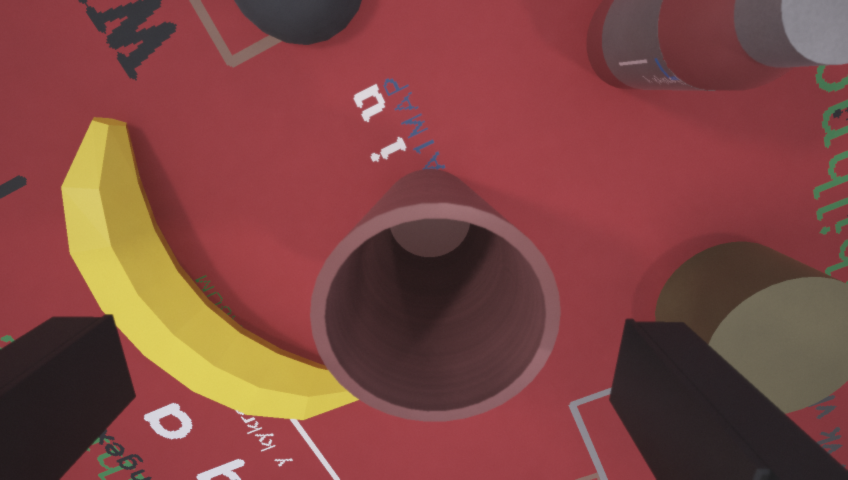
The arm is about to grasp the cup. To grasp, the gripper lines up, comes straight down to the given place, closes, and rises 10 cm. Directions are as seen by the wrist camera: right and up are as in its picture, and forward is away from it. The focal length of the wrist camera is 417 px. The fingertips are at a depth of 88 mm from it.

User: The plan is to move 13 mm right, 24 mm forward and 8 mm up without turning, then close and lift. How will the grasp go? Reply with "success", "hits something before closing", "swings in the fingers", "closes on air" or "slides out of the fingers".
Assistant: success

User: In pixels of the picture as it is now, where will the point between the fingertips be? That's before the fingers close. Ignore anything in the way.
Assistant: (430, 302)

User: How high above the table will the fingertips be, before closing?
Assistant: 78 mm

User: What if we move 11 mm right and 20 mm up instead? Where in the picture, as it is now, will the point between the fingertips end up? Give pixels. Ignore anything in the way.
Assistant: (423, 265)

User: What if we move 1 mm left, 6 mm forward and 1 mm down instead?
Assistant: (368, 353)

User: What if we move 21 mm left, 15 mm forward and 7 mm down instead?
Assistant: (295, 370)

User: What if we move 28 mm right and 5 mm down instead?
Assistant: (503, 382)

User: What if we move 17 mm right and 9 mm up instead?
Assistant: (454, 313)

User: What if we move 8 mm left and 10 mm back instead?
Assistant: (322, 373)

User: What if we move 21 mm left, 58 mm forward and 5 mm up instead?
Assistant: (334, 295)
